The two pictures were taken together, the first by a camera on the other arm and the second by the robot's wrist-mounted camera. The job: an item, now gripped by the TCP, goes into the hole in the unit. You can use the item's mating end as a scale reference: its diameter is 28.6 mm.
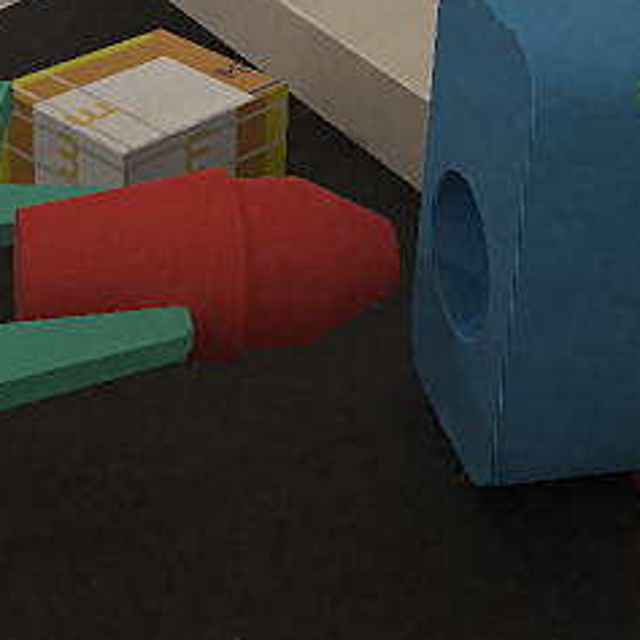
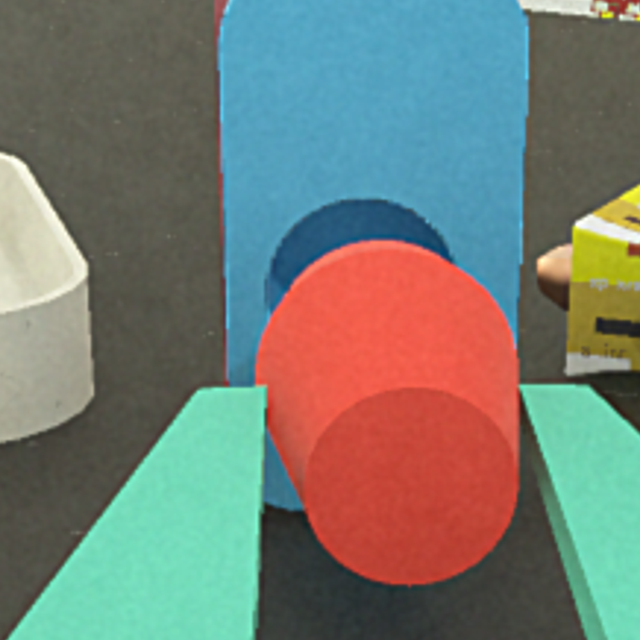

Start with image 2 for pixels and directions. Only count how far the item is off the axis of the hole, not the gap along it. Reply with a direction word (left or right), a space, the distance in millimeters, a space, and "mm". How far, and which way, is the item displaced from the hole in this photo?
right 1.1 mm
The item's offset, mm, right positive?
1.1 mm
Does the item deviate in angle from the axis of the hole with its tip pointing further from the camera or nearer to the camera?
further
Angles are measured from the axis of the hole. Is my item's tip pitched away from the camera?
Yes.
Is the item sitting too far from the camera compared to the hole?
No
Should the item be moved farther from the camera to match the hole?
Yes
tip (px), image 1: (386, 254)
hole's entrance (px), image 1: (458, 255)
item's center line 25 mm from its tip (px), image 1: (246, 263)
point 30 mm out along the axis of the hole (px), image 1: (292, 269)
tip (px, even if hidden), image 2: (372, 310)
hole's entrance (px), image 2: (362, 293)
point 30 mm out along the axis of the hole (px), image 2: (371, 364)
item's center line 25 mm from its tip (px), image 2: (384, 367)
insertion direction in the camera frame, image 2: [0.01, -0.33, 0.94]
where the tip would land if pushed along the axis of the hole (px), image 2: (368, 281)
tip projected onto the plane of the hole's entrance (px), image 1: (460, 248)
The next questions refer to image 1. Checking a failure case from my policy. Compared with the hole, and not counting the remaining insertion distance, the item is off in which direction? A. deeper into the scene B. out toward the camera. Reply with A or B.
B
